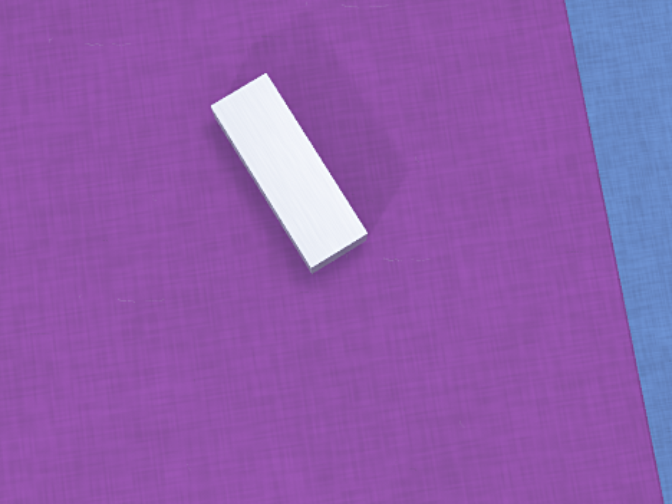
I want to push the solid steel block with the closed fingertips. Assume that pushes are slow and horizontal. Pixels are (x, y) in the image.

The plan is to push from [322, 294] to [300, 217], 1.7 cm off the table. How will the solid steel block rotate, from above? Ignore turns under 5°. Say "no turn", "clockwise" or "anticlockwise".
no turn
